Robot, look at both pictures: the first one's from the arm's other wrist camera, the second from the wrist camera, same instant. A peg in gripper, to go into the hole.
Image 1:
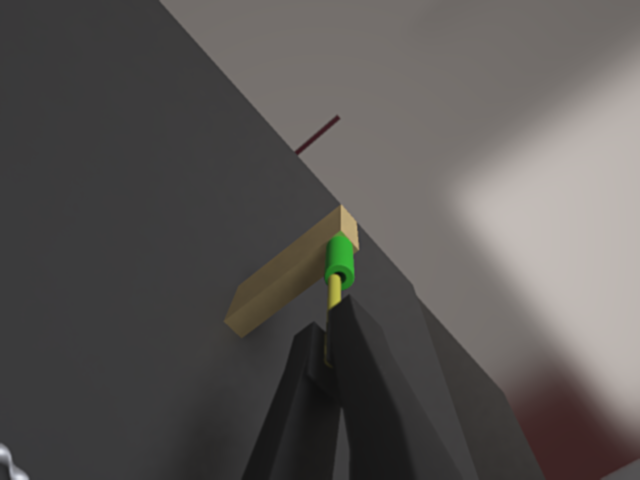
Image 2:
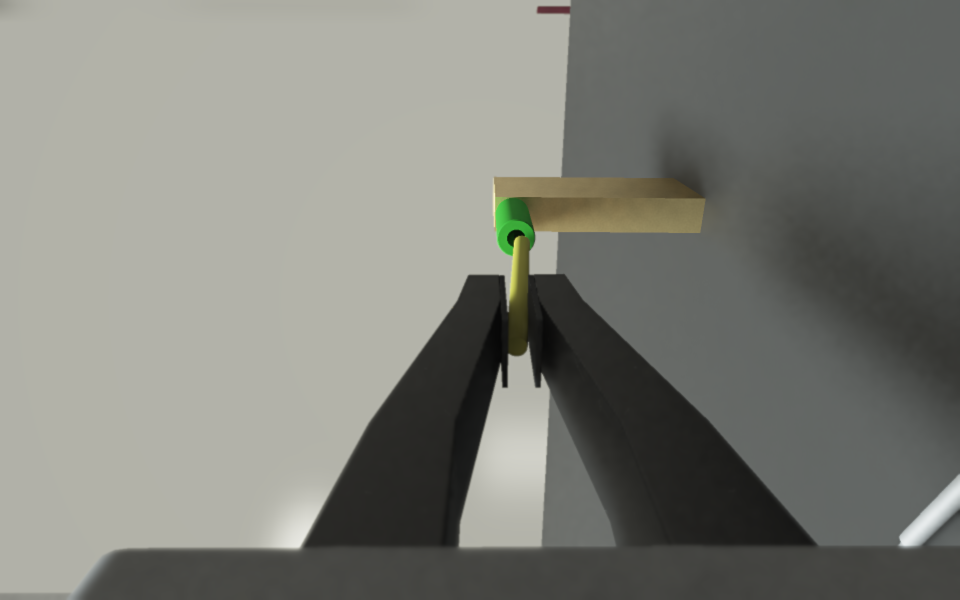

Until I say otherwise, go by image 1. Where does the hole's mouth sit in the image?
(339, 277)
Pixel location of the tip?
(334, 280)
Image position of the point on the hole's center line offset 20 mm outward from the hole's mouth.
(338, 301)
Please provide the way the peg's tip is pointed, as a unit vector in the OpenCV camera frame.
[0.03, -0.28, 0.96]
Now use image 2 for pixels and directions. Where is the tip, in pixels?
(522, 243)
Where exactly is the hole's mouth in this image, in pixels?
(516, 238)
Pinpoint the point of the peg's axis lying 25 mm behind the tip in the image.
(520, 274)
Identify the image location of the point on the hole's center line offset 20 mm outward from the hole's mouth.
(519, 257)
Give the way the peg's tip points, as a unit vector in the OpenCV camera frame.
[0.08, -0.45, 0.89]
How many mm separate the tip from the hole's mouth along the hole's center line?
2 mm
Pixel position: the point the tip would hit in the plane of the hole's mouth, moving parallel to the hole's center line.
(521, 241)
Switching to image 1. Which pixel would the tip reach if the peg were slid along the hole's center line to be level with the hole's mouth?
(334, 278)
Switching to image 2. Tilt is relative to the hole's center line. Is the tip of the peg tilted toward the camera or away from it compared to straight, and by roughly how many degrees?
Toward the camera, 3°
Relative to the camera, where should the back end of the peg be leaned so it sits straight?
Toward the camera
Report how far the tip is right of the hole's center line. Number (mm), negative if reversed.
2
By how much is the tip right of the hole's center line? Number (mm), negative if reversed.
2
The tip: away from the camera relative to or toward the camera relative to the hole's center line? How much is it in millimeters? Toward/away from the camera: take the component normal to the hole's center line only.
1 mm away
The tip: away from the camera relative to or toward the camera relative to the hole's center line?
Away
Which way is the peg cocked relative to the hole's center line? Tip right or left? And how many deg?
5° right
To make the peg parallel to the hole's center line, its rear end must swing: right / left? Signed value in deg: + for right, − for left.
5
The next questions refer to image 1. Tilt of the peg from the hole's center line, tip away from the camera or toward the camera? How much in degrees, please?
6° away
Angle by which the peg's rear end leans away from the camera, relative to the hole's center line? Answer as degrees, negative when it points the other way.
-6
